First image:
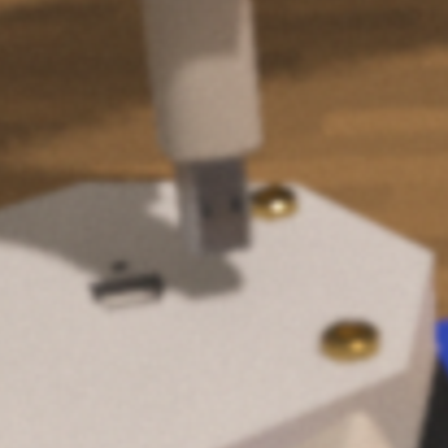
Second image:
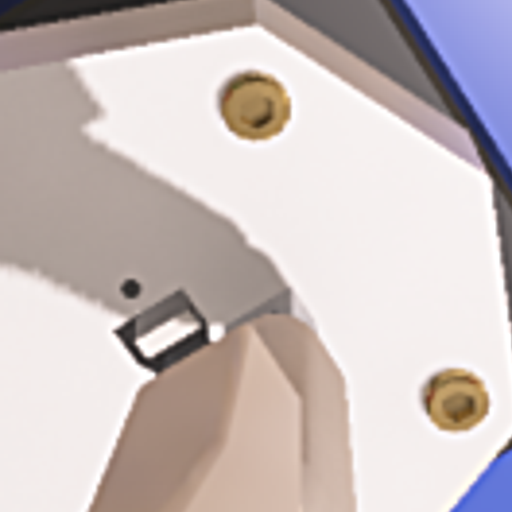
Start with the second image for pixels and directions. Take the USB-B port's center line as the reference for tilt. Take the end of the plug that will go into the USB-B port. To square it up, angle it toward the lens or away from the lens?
Toward the lens

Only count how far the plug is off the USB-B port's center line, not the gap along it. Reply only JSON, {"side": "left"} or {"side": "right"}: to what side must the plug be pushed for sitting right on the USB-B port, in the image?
{"side": "left"}

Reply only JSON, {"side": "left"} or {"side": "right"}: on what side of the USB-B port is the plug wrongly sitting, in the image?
{"side": "right"}

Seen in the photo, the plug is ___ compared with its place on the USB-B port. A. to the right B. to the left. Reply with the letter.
A

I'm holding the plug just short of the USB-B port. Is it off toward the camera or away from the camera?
It's off toward the camera.

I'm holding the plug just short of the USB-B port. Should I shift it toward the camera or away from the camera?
I should shift it away from the camera.

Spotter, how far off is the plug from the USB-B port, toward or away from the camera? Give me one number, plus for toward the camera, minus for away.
+2.4 mm
